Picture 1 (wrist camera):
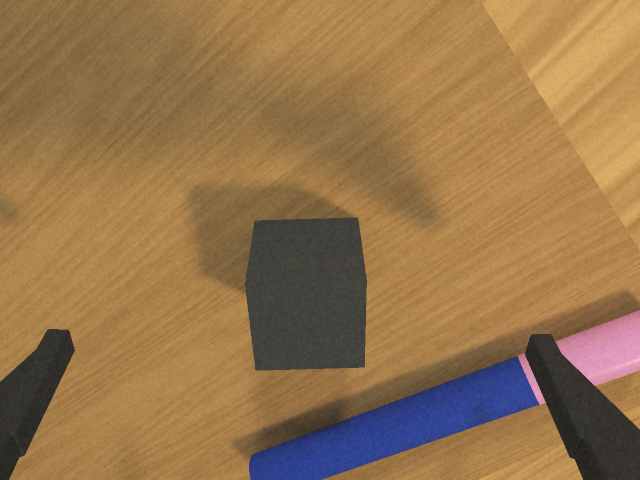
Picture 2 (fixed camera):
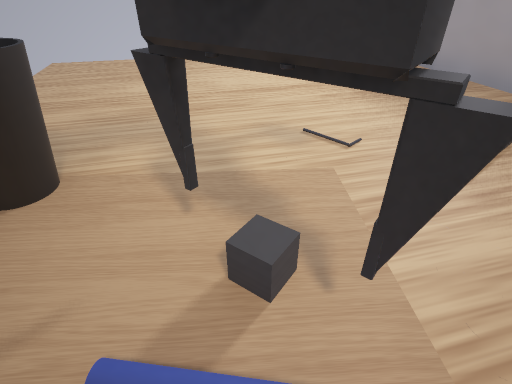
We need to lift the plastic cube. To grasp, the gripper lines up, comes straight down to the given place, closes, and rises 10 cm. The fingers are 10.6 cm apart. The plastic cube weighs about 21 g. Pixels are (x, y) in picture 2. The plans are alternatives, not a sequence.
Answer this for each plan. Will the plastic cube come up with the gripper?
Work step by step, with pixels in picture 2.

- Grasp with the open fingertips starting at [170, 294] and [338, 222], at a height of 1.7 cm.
Way in: clear.
The fingers overlap it by 1.1 cm from their tips.
Width at the pads: 3.3 cm
Once gripped, the pads press on it about 20° from head-on.
Weight: about 21 g
Center of mass: [263, 256], 0.1 cm horizontally from the middle of where it's gripped
The pads can hold that.
Answer: Yes.

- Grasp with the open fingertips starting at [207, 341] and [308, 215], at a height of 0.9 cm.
Way in: clear.
The fingers overlap it by 1.9 cm from their tips.
Width at the pads: 2.8 cm
Once gripped, the pads press on it head-on.
Weight: about 21 g
Center of mass: [263, 256], 0.3 cm horizontally from the middle of where it's gripped
The pads can hold that.
Answer: Yes.

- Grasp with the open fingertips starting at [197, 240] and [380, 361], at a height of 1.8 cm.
Way in: clear.
The fingers overlap it by 1.0 cm from their tips.
They meet a corner or a slope.
That's too steep for friction to hold.
Answer: No.

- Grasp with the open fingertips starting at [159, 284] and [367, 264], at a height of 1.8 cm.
Way in: clear.
The fingers overlap it by 1.1 cm from their tips.
They meet a corner or a slope.
That's too steep for friction to hold.
Answer: No.

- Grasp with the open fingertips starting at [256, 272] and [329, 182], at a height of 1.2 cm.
Way in: a finger hits the plastic cube at [251, 249].
Answer: No.

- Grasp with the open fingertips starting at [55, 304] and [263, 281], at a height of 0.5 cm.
Way in: a finger hits the plastic cube at [265, 254].
Answer: No.

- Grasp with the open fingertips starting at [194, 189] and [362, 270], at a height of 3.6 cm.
Way in: clear.
Between the pads: nothing. They close 0.7 cm short of it.
Answer: No.

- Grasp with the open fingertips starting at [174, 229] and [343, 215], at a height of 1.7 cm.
Way in: clear.
Between the pads: nothing. They close 0.4 cm to the side of it.
Answer: No.
